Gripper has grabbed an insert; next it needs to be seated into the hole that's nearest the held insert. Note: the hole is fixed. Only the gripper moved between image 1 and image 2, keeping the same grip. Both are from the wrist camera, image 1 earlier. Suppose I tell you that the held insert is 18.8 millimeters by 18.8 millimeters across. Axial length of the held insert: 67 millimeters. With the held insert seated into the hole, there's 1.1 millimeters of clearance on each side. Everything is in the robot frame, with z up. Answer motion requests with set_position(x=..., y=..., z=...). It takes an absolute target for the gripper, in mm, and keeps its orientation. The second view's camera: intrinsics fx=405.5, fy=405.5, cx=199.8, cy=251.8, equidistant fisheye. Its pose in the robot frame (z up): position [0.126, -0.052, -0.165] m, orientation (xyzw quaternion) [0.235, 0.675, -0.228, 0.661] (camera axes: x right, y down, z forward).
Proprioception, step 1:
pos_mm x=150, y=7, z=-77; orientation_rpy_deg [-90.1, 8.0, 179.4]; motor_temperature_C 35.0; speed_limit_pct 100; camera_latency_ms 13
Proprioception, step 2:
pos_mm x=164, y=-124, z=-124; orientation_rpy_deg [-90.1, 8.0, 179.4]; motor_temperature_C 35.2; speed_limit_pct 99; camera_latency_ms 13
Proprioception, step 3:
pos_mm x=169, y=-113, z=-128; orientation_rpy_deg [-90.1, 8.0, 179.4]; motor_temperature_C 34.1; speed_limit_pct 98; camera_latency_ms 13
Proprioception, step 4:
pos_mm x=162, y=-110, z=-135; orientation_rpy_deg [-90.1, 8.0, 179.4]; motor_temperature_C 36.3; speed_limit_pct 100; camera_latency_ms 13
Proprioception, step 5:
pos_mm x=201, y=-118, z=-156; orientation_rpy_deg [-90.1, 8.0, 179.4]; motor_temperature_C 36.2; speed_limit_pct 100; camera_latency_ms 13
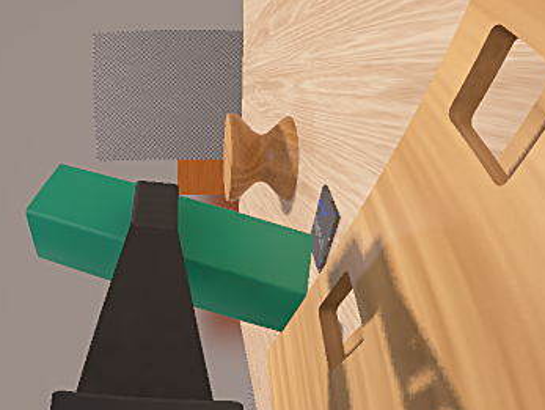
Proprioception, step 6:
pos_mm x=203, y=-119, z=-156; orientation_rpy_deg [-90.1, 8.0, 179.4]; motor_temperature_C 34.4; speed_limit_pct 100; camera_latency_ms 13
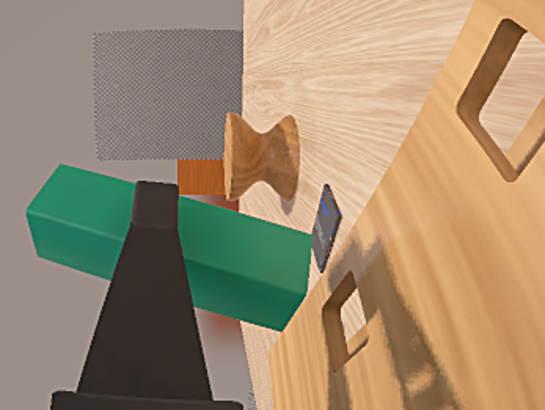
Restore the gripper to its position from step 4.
set_position(x=162, y=-110, z=-135)

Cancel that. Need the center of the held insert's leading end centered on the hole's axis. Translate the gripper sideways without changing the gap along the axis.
set_position(x=209, y=-112, z=-155)

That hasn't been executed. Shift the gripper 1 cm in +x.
set_position(x=213, y=-119, z=-156)
